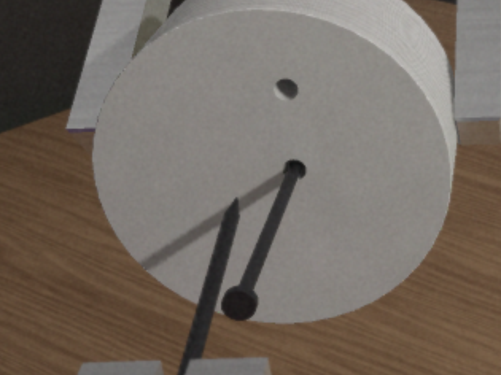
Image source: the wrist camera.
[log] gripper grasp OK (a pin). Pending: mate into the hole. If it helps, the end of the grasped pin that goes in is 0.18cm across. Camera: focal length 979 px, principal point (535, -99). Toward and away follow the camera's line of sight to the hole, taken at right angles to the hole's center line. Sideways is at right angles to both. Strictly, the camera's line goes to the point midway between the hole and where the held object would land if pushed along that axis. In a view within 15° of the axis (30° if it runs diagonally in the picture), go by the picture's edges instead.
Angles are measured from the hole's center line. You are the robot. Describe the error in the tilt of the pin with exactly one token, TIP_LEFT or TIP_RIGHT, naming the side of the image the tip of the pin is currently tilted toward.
TIP_LEFT
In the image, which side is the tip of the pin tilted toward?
Left
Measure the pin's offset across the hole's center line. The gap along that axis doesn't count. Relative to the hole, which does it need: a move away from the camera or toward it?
toward
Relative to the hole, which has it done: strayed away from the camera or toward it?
away
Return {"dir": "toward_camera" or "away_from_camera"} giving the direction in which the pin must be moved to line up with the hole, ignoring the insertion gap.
{"dir": "toward_camera"}
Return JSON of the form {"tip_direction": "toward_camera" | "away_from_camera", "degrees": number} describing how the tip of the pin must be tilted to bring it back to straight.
{"tip_direction": "away_from_camera", "degrees": 10}
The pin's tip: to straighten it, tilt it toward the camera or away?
Away, by 10°.
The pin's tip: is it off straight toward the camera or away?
Toward, by 10°.
